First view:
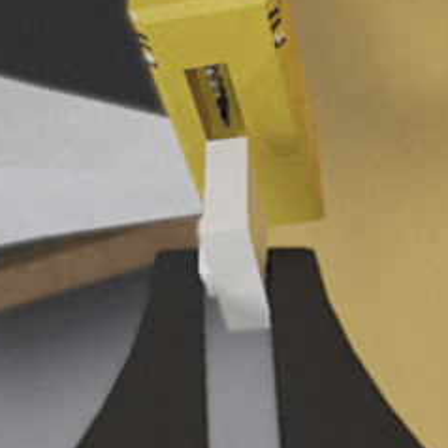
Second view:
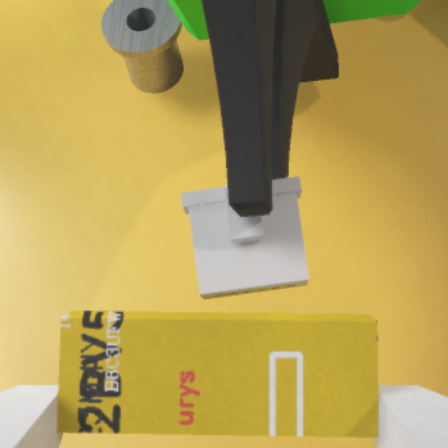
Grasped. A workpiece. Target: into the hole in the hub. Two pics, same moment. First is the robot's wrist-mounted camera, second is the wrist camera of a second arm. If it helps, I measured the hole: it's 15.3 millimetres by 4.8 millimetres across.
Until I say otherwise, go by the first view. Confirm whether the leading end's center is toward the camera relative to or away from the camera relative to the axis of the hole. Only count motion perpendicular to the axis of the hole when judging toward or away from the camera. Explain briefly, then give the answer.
The first view: leading end at [238, 184], hole at [219, 111]
The second view: leading end at [254, 291], hole at [187, 316]
Let g be the gap along the axis, d the offset away from the first view's camera, and s the offset to the right in the first view
s ≈ 1.8 mm
In the first view it looks 8.6 mm out along the axis: 0.76 g + 0.65 d - 0.01 s = 8.6
In the second view it looks 9.2 mm across the axis (right is positive): 0.97 d + 0.24 s = 9.2
Solving: g = 3.6 mm, d = 9.0 mm
Final answer: away
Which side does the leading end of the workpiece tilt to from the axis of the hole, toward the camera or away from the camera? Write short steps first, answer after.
If it were straight, the workpiece would be seen about 54° from end-on
It's seen about 46° from end-on
Its back end leans 54 - 46 = 8° toward the camera, so its leading end points away from the camera
Final answer: away
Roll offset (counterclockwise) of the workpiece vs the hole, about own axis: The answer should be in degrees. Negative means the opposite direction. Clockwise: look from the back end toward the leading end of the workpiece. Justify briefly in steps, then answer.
Across its leading end, its midline runs from [219, 186] to [257, 182]
Matched to the hole, that would run from [219, 186] to [257, 181]
So it's rolled about 1° clockwise
Final answer: -1
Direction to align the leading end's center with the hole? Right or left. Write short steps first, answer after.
Leading end at [238, 184], hole at [219, 111]
Gap along the axis ≈ 3.6 mm
Pushed straight in, it lands at [237, 159]
Its miss has a component of 15.9 px right
Scale that way ≈ 8.8 px/mm
Offset = 15.9 / 8.8 = 1.8 mm
Final answer: left
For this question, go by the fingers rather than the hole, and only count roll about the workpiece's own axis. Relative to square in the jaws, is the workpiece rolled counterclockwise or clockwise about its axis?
counterclockwise
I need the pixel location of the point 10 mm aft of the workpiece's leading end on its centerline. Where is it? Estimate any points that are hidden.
[237, 249]
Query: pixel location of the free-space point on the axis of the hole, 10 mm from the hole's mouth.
[221, 183]
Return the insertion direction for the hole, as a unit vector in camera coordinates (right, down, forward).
[0.01, -0.79, 0.61]
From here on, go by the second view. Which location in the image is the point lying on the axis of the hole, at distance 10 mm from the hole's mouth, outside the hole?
[189, 244]
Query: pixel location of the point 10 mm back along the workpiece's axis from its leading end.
[244, 220]
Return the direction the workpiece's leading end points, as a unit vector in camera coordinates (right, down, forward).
[0.13, 0.98, -0.13]
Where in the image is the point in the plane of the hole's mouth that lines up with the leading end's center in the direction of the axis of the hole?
[254, 316]
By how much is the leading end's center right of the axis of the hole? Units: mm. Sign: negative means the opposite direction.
9.2
